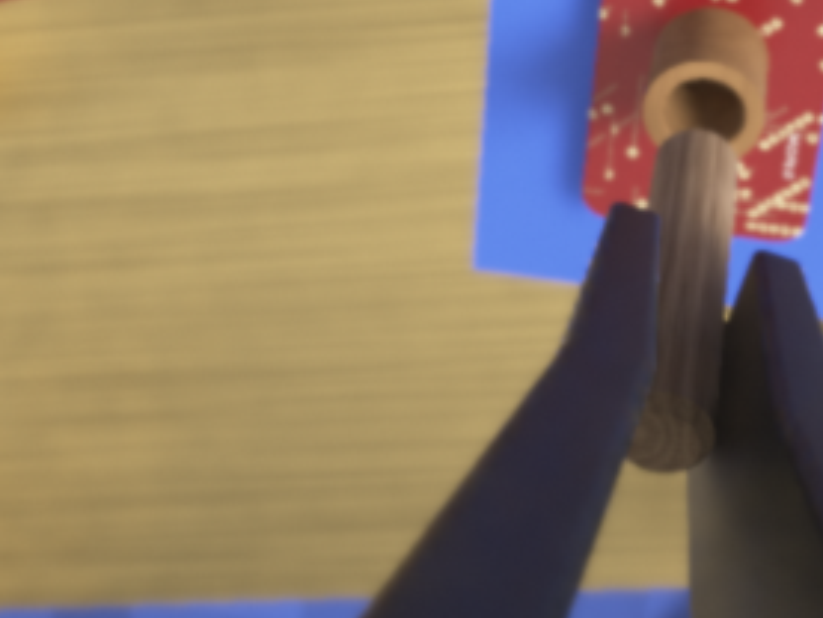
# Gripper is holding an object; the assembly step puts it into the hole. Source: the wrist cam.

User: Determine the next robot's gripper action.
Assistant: It's lined up and straight, so push it straight in.
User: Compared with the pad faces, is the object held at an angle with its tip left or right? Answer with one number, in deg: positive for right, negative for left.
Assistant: 0
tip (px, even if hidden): (697,158)
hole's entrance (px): (703,114)
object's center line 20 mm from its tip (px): (679,295)
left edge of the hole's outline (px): (662,109)
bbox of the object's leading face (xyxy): [666, 132, 727, 184]
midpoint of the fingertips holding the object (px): (672,326)
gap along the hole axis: 8 mm
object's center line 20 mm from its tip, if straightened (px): (679,295)
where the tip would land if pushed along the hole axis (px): (702,113)
